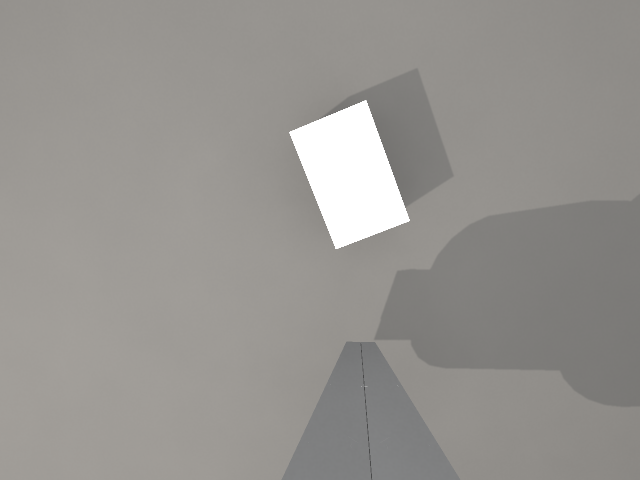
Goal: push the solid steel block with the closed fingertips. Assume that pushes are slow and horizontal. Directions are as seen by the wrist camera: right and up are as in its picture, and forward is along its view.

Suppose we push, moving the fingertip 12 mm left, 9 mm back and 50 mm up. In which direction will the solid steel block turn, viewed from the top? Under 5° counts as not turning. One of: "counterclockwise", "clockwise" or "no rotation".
clockwise

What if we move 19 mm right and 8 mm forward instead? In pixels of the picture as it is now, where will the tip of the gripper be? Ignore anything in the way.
[414, 349]

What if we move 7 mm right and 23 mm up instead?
[381, 283]

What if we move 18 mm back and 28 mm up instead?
[365, 270]
